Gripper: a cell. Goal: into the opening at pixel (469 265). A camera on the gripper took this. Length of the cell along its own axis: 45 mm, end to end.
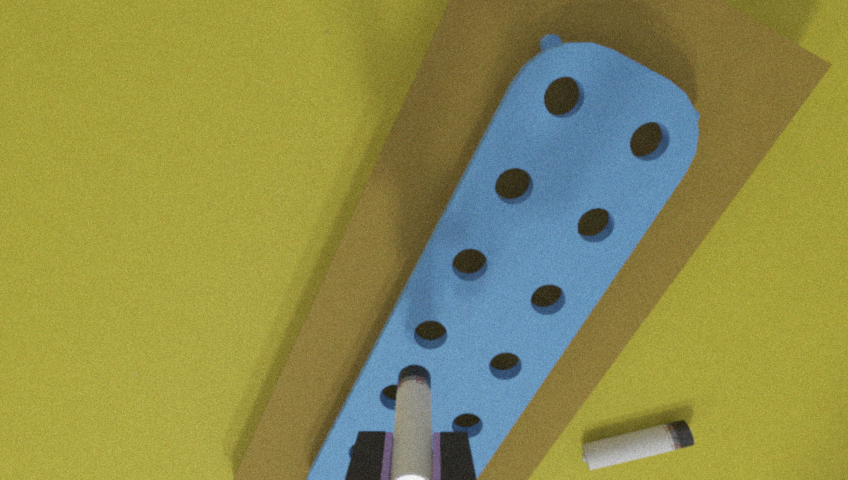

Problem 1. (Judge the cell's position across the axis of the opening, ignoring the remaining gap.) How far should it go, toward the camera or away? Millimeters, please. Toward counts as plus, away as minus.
+33.2 mm

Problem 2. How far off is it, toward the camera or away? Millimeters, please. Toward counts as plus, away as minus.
-33.2 mm

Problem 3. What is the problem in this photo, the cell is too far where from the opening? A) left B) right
A
